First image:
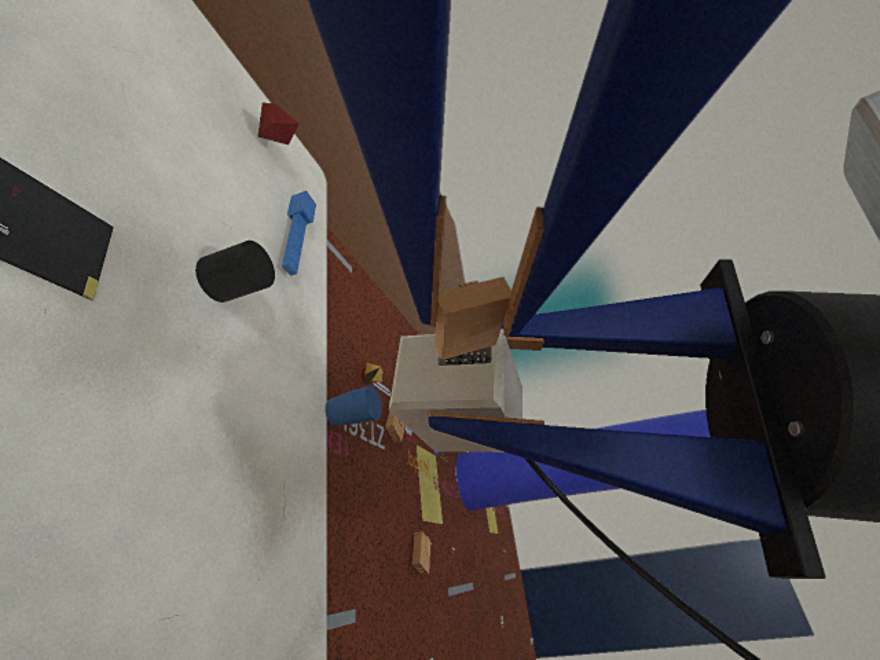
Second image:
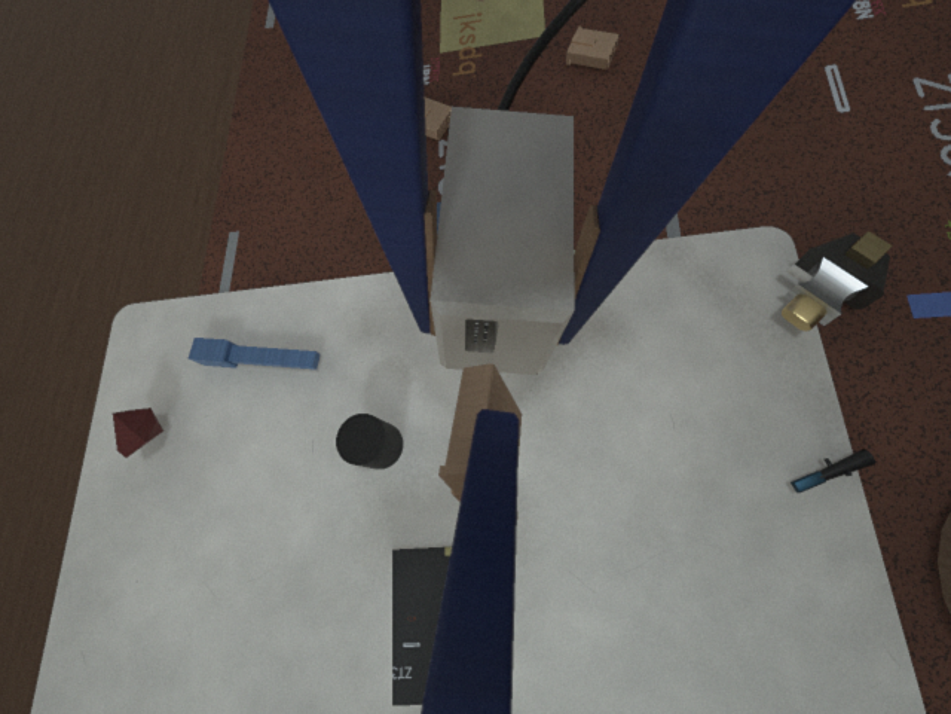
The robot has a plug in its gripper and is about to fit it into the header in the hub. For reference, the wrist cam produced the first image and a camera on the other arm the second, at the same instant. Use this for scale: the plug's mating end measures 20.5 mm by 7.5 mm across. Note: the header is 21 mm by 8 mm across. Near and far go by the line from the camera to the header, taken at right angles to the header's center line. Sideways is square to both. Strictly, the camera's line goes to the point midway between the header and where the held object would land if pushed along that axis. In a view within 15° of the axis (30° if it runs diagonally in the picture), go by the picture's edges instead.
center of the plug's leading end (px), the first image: (465, 343)
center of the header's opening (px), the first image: (464, 355)
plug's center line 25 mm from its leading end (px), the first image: (474, 297)
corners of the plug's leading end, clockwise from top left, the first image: (433, 342), (488, 327), (497, 344), (441, 360)
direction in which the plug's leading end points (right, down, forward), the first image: [-0.06, 0.55, 0.83]
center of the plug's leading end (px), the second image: (494, 392)
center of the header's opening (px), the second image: (480, 337)
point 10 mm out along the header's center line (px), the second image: (478, 375)
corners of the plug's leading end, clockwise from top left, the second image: (462, 367), (493, 361), (522, 414), (494, 417)
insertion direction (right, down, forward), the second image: [0.06, -0.94, 0.32]
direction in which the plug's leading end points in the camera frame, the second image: [0.12, -0.77, 0.62]
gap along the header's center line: 15.4 mm
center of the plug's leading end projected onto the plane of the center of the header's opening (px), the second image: (497, 331)
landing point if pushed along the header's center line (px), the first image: (475, 363)

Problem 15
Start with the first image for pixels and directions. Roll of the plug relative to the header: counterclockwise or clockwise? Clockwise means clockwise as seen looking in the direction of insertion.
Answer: counterclockwise

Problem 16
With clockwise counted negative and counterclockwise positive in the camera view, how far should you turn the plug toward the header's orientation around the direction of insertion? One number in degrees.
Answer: -26°

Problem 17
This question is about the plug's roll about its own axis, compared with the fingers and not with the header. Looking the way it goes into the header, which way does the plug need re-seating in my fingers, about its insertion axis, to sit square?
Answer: Clockwise

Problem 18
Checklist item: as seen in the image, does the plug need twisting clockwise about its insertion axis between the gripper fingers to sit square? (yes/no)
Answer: Yes

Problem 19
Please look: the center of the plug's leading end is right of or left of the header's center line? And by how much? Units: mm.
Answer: right, 2.3 mm

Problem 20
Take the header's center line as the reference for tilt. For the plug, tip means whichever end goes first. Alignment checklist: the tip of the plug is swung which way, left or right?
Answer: left

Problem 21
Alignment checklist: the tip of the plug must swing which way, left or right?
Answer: right

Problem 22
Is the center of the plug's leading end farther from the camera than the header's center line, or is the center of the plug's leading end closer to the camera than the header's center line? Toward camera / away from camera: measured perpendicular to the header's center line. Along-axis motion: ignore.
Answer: closer

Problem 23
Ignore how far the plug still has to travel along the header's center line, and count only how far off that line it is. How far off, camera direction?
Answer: 5.7 mm too close to the camera.
